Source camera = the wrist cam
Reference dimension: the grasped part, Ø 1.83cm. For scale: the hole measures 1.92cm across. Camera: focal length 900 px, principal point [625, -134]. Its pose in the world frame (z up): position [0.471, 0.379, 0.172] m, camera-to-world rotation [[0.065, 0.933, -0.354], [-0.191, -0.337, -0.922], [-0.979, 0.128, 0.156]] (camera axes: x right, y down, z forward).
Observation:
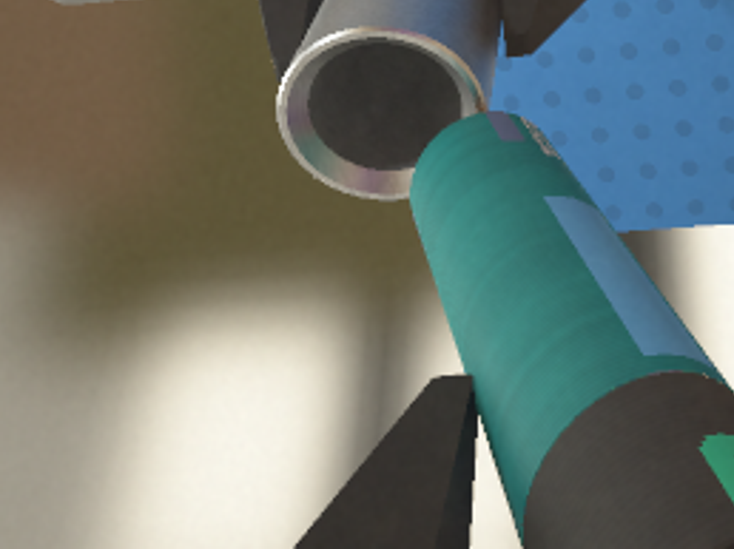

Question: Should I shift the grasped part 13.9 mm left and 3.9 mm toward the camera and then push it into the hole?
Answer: Not yet. Swing the grasped part's rear end 15 deg left and 17 deg away from the camera, pivoting on its tip. Then make that move, and slide it straight in.
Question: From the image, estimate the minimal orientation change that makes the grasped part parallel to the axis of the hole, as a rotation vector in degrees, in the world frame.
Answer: [15, -15, -9]
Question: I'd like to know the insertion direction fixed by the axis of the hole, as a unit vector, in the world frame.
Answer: [-0.66, -0.73, 0.15]
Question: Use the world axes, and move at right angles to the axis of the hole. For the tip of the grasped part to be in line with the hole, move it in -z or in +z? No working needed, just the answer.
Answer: +z
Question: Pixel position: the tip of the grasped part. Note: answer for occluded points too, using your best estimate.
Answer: [484, 181]
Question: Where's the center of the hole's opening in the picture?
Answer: [382, 118]
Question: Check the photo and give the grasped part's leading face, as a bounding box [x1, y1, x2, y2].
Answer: [409, 110, 555, 252]
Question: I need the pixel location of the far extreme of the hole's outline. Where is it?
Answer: [370, 180]
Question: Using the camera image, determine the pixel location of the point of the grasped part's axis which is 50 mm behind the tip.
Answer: [641, 485]
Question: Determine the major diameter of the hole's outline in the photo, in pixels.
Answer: 158 px
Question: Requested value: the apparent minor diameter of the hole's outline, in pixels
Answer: 128 px
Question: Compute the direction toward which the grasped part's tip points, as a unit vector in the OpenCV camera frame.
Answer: [-0.37, -0.12, 0.92]
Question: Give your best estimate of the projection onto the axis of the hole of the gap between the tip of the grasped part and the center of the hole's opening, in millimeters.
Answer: 3.4 mm
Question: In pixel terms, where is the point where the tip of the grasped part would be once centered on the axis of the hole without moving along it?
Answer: [376, 136]
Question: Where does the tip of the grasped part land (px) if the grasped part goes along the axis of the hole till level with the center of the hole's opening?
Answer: [487, 163]
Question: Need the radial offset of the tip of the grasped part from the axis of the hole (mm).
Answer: 14.4 mm
